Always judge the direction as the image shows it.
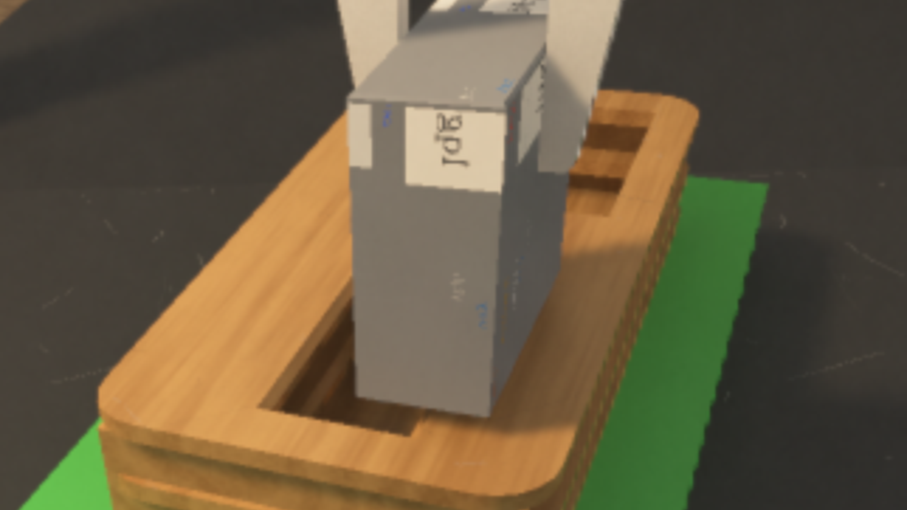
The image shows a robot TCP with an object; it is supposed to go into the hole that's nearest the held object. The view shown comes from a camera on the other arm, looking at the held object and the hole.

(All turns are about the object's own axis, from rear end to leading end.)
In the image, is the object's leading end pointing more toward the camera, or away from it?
Away
